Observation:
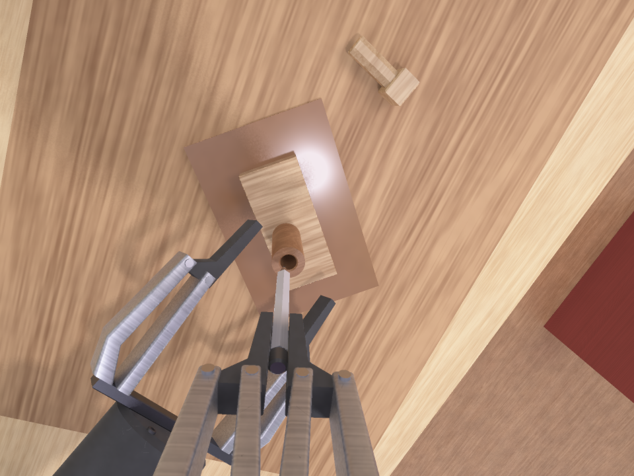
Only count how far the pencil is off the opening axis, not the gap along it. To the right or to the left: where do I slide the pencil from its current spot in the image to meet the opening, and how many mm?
To the right, 3 mm

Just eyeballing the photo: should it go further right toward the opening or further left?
It should go further right.

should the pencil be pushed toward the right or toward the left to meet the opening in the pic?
toward the right

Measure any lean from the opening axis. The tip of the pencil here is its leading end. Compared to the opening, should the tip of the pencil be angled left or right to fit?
Left.

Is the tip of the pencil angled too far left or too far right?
Too far right

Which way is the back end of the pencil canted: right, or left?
It's canted left.

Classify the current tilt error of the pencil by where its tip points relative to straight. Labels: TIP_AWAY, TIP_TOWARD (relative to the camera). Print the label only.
TIP_TOWARD

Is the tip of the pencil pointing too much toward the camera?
Yes

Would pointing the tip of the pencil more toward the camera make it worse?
Yes

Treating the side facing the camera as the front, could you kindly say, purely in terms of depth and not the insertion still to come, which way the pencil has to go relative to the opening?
Toward the back

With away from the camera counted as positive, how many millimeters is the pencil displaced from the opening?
-2 mm

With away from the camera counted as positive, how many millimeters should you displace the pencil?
2 mm
